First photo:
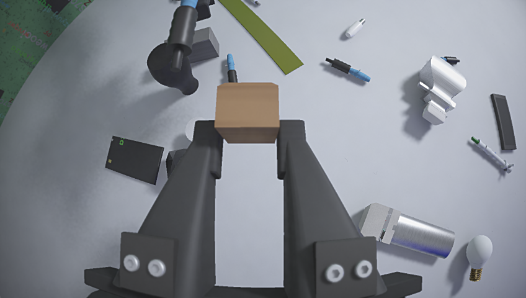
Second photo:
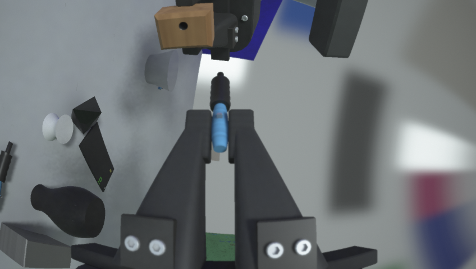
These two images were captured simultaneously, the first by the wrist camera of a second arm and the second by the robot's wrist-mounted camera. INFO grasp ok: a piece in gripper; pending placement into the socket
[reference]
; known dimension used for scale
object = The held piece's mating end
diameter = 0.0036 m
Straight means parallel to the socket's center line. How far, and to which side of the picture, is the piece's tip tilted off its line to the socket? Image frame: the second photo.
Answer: 2° to the left
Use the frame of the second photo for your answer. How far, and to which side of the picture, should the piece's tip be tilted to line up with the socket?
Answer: 2° to the right
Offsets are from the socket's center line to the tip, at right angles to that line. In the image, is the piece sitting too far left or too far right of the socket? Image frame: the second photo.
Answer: Right
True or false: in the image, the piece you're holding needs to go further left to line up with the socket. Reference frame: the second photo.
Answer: True
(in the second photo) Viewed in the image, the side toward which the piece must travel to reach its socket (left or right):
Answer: Left
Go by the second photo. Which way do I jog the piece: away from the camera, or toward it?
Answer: toward
